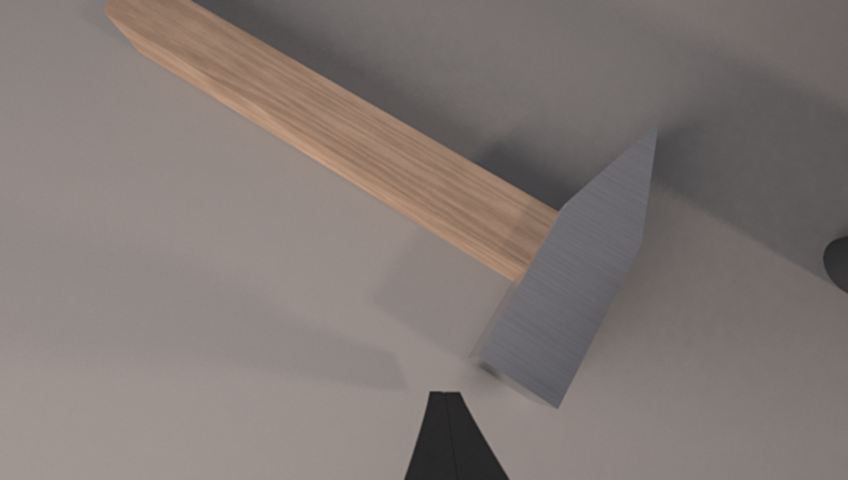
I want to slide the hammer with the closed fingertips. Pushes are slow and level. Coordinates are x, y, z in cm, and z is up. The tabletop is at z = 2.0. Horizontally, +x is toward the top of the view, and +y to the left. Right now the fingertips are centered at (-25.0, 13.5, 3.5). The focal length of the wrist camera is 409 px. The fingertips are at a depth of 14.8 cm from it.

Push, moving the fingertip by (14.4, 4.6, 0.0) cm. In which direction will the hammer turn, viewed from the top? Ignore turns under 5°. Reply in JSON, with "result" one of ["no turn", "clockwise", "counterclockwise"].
{"result": "clockwise"}

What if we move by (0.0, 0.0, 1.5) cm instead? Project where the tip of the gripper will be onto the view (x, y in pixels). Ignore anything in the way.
(446, 409)

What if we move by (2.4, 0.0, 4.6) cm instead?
(453, 326)
